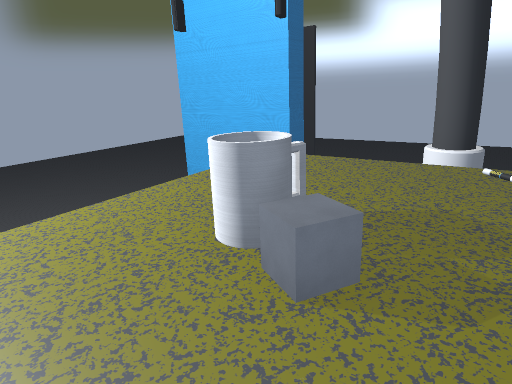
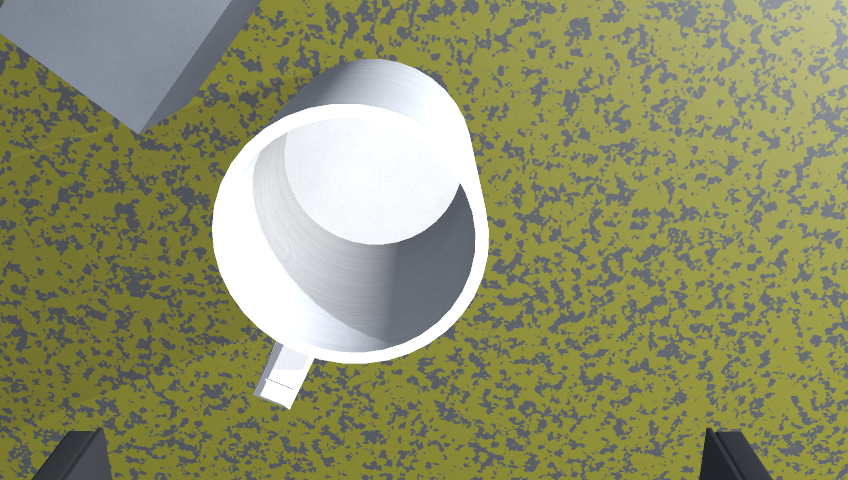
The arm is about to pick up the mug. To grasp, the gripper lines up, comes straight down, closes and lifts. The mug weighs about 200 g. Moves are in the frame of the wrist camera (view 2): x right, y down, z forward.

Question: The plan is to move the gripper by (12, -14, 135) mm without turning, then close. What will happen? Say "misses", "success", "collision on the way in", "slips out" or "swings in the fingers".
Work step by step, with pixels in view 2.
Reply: Open fingertips: (314, 297) and (587, 296)
Their height above the table: 47 mm
Way in: a finger hits the mug at (290, 347).
Answer: collision on the way in
